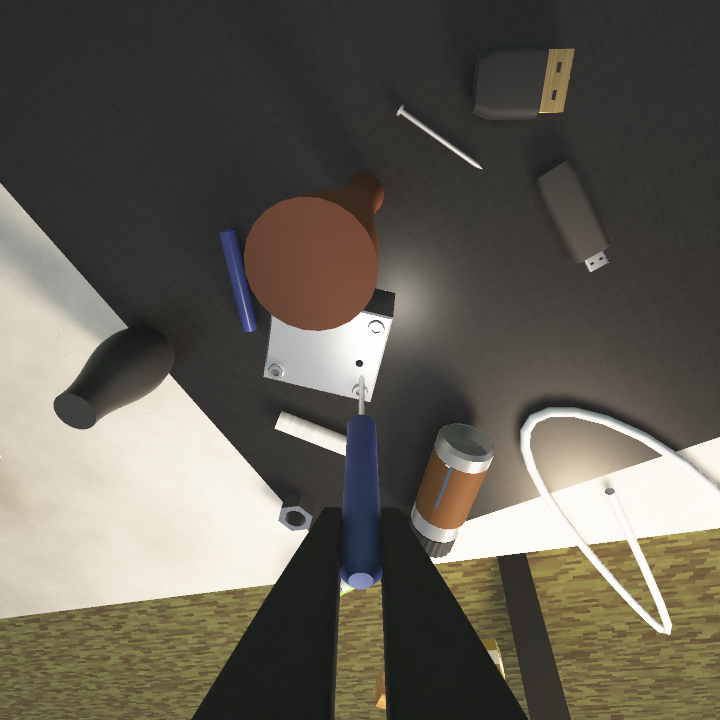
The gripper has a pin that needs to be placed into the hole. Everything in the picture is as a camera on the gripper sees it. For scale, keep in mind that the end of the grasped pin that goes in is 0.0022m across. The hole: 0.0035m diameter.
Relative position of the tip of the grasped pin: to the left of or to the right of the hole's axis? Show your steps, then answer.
Leading end at x=361, y=374, hole at x=359, y=363
Gap along the axis ≈ 8.8 mm
Pushed straight in, it lands at x=363, y=364
Its miss has a component of 4.5 px right
Scale that way ≈ 2.39 px/mm
Offset = 4.5 / 2.39 = 1.9 mm
So: right
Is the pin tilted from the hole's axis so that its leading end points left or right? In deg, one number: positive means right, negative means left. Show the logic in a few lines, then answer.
Leading end at x=361, y=374
50 mm back along its center line: x=361, y=455
If it were straight, that would be at x=345, y=456
The difference has a component of 15.5 px right
At about 3.34 px/mm, that's 15.5 / 3.34 = 4.6 mm
Its rear end leans asin(4.6 / 50) = 5° that way, so its leading end points left
So: -5
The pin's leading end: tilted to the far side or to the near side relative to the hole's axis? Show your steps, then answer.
If it were straight, the pin would be seen about 30° from end-on
It's seen about 29° from end-on
Its rear end leans 30 - 29 = 1° to the near side, so its leading end points to the far side
So: far side
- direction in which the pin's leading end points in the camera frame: [0.01, -0.46, 0.89]
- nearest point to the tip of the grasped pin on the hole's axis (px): x=357, y=373
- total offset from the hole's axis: 1.9 mm
